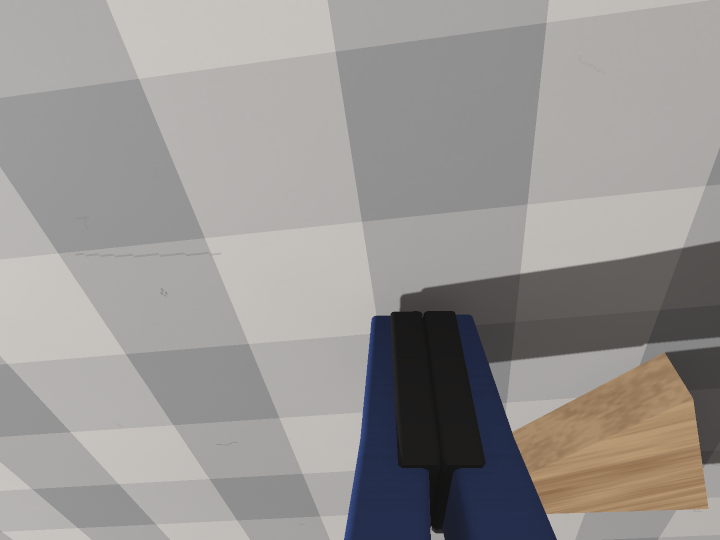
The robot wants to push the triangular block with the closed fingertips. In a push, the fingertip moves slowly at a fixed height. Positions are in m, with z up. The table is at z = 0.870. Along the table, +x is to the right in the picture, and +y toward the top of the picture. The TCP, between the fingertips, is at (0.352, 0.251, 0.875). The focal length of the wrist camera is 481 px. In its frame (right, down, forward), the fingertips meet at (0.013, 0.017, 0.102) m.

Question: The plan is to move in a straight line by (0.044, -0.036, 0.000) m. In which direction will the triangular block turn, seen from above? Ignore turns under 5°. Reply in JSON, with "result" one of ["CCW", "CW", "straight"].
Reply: {"result": "straight"}

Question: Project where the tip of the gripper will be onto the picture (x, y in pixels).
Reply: (579, 445)

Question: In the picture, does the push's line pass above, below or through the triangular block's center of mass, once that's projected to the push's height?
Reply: Through it

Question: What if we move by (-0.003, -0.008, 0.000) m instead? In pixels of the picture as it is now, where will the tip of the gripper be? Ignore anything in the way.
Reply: (405, 374)
